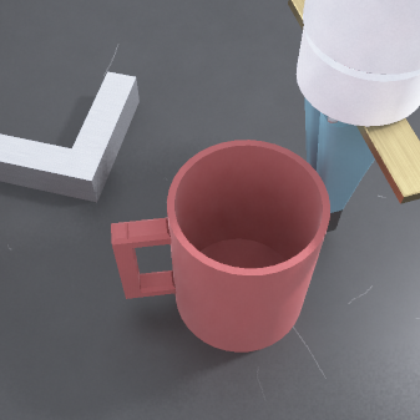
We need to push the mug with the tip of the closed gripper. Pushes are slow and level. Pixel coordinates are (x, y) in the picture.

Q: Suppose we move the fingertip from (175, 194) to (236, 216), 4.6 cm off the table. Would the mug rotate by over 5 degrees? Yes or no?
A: Yes
